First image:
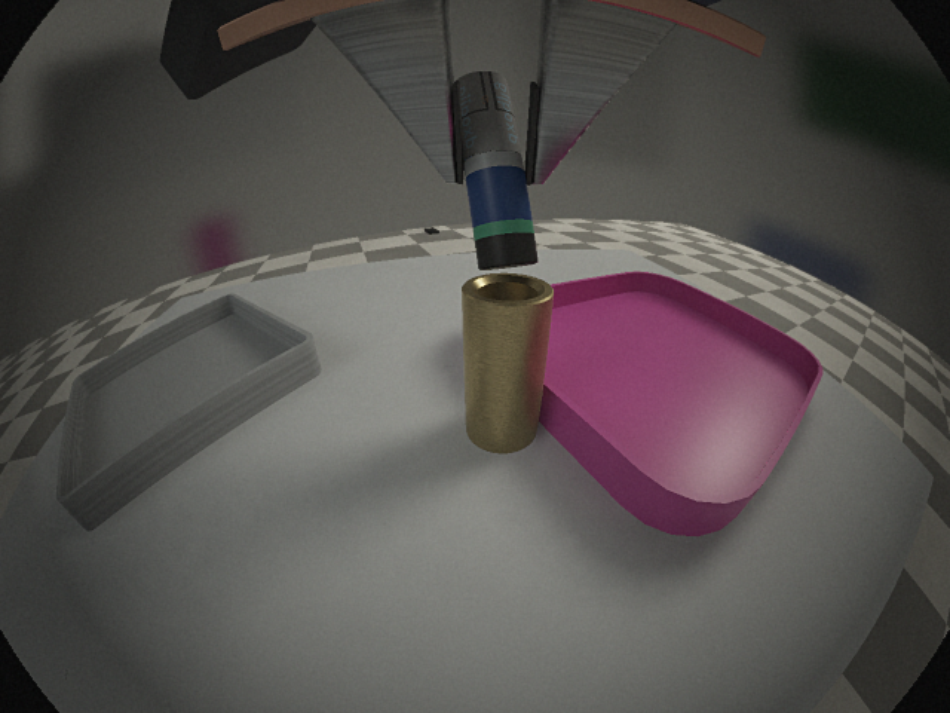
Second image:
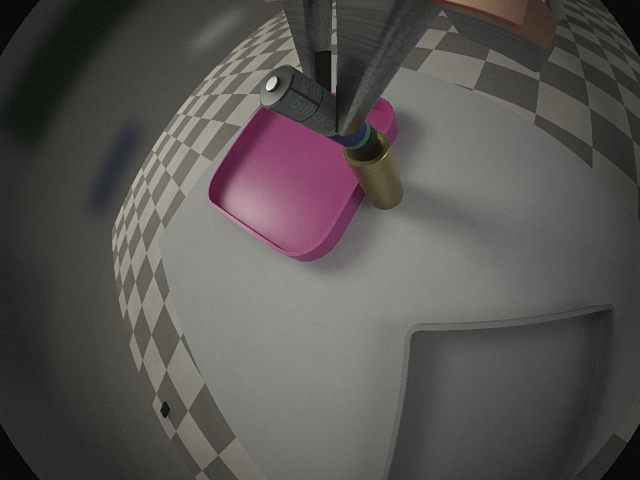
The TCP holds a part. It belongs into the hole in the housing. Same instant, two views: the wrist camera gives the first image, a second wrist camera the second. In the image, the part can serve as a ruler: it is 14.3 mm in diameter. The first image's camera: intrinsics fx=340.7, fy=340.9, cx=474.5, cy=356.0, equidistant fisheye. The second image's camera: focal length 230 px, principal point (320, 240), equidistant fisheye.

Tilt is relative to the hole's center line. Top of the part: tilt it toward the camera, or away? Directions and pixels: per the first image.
Toward
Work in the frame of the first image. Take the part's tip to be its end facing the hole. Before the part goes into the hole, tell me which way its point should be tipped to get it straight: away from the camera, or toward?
Away
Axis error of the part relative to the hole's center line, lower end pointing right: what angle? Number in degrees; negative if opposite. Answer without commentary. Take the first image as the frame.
9
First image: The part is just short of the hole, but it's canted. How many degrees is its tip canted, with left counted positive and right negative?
-9°
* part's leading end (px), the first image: (508, 267)
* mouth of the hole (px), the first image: (507, 286)
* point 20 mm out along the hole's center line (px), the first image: (509, 204)
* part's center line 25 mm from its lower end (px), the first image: (493, 167)
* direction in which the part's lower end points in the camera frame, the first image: [0.14, 0.97, 0.20]
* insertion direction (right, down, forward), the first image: [0.01, 0.85, 0.53]
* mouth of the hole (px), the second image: (365, 146)
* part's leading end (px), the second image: (362, 138)
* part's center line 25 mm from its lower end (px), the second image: (328, 116)
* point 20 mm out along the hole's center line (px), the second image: (350, 115)
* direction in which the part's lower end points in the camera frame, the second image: [0.62, -0.03, 0.79]
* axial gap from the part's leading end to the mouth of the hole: 5.1 mm
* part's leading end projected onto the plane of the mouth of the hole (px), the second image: (366, 145)
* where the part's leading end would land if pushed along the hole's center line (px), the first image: (507, 287)
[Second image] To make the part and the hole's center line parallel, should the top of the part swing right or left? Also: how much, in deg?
17 deg right
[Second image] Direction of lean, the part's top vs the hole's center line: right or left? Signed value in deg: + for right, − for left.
-17
